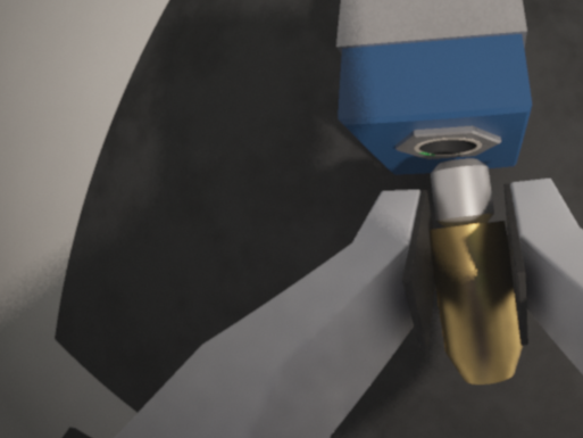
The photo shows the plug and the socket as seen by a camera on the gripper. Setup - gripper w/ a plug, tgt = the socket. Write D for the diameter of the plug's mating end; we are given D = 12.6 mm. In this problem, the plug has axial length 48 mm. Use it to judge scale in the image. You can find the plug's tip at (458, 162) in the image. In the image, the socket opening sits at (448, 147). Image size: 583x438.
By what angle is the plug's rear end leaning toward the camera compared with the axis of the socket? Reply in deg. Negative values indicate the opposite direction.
-4
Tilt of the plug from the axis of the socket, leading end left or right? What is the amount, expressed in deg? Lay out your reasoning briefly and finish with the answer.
Leading end at (458, 162)
30 mm back along its center line: (476, 297)
If it were straight, that would be at (468, 299)
The difference has a component of 9.1 px right
At about 4.84 px/mm, that's 9.1 / 4.84 = 1.9 mm
Its rear end leans asin(1.9 / 30) = 4° that way, so its leading end points left
Final answer: left, 4°
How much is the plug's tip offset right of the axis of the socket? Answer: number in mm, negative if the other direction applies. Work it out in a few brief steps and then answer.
Leading end at (458, 162), socket at (448, 147)
Gap along the axis ≈ 3.7 mm
Pushed straight in, it lands at (457, 146)
Its miss has a component of 9.0 px right
Scale that way ≈ 4.5 px/mm
Offset = 9.0 / 4.5 = 2.0 mm
Final answer: 2.0
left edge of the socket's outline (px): (418, 148)
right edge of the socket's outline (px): (477, 145)
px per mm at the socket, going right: 4.5
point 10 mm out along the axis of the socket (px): (450, 191)
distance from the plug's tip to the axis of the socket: 2.0 mm
